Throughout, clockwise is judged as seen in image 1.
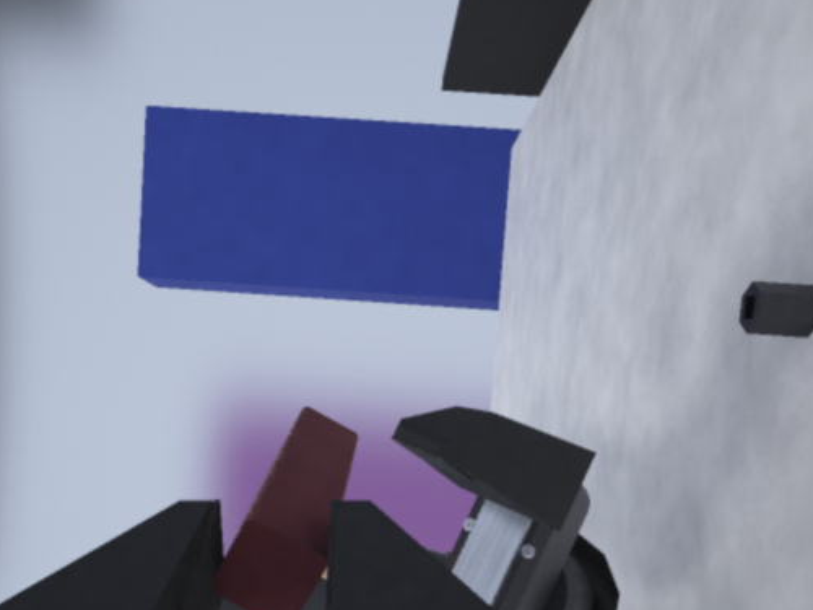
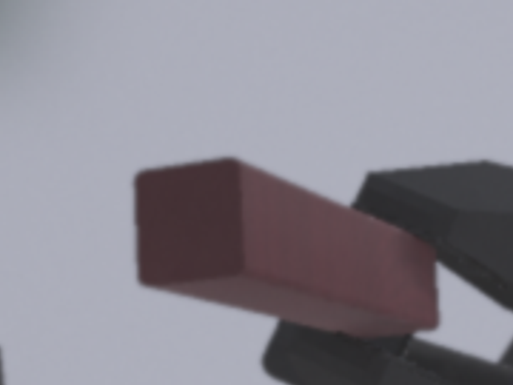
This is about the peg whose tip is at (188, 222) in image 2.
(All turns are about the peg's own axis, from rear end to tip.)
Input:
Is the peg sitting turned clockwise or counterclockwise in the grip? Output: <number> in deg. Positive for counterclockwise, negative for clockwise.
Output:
-29
